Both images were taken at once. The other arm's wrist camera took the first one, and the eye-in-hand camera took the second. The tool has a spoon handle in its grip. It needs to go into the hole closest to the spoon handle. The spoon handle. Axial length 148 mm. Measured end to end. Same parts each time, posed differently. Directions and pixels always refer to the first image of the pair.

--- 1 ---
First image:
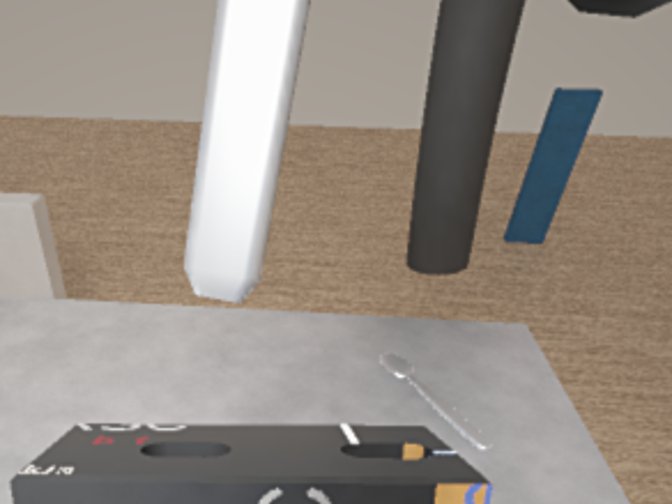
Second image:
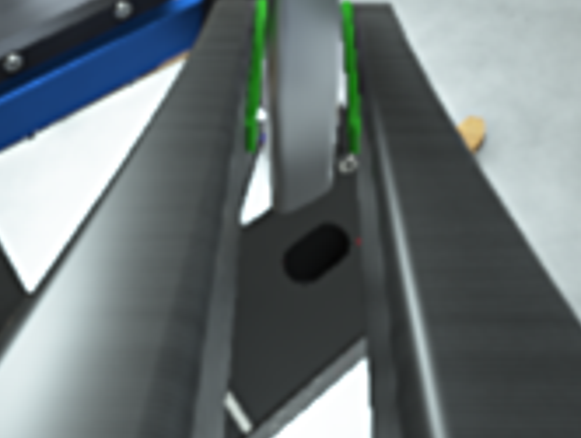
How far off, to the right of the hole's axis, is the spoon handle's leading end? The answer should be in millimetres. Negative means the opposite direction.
+6
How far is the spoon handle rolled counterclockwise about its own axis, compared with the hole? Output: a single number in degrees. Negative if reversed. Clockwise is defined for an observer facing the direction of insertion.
-11
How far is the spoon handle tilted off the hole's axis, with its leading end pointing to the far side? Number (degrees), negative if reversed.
+2
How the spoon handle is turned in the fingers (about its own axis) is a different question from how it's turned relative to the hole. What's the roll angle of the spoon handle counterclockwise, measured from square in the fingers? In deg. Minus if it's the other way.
+29
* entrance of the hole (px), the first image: [186, 449]

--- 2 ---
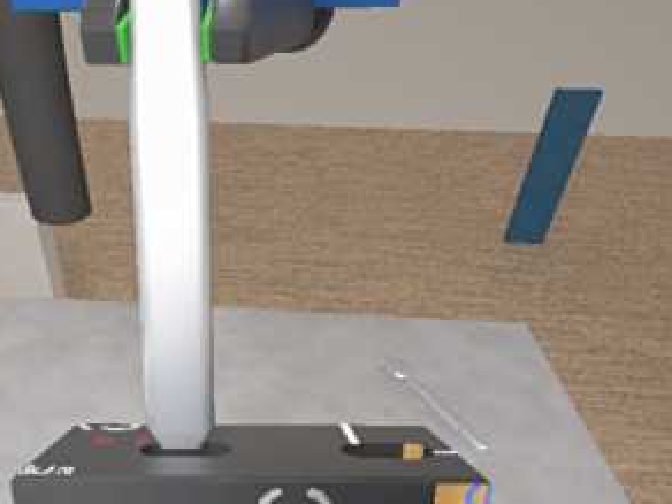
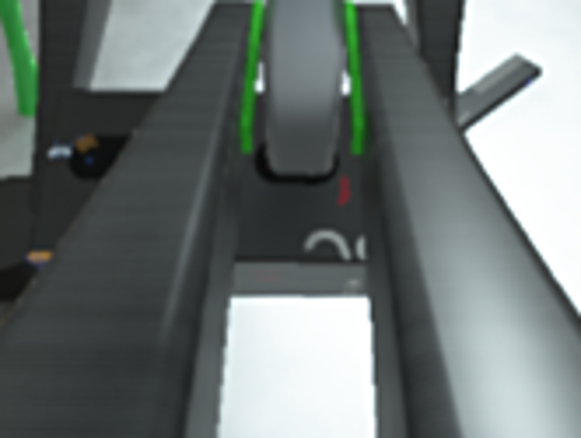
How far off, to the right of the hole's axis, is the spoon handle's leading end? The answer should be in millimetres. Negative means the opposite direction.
-1
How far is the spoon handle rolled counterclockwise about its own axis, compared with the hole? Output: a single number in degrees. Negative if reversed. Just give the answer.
0
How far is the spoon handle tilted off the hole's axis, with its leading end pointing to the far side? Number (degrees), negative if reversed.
0
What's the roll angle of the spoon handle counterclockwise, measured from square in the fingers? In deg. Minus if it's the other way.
0
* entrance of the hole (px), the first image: [186, 449]
